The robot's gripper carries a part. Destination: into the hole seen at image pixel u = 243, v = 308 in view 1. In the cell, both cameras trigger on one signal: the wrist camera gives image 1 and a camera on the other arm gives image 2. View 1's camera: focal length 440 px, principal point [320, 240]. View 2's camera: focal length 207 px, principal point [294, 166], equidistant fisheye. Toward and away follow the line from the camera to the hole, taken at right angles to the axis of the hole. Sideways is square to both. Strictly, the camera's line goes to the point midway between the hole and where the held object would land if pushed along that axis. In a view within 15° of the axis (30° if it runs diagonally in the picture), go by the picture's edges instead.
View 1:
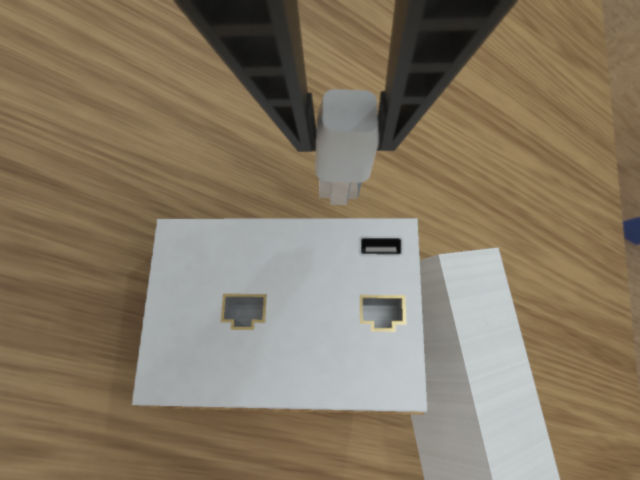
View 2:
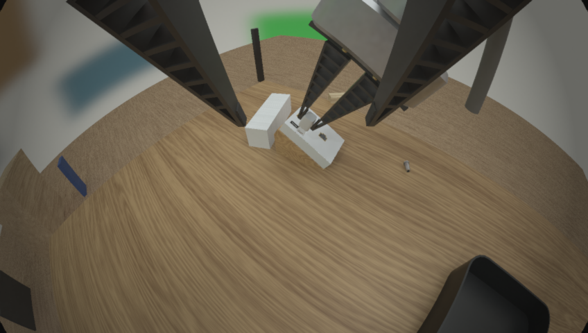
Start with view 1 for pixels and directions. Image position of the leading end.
[338, 189]

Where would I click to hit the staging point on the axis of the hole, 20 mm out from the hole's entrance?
[227, 296]

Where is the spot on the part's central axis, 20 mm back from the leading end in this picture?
[344, 149]

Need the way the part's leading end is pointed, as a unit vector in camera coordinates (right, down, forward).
[-0.04, 0.41, 0.91]

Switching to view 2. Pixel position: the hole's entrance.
[322, 136]

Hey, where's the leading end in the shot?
[301, 131]

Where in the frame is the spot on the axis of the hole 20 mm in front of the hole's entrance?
[330, 129]

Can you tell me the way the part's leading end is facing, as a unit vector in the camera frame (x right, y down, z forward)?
[-0.30, 0.37, 0.88]

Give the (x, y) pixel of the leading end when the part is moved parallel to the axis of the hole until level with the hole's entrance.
[296, 136]

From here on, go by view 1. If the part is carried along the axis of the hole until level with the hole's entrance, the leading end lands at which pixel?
[338, 205]

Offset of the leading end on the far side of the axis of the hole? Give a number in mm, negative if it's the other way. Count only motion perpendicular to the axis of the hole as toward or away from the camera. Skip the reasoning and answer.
18.9

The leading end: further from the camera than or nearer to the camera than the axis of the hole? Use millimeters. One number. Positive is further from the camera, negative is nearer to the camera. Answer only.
18.9

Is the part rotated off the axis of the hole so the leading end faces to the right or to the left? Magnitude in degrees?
Left, 8°

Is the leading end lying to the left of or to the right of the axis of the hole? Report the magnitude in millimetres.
Right, 40.7 mm

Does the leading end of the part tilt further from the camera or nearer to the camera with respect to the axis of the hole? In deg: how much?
Nearer, 4°

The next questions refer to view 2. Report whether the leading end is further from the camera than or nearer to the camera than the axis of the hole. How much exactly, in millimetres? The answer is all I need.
Nearer, 36.2 mm

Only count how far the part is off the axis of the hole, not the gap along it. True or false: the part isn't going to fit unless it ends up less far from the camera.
False
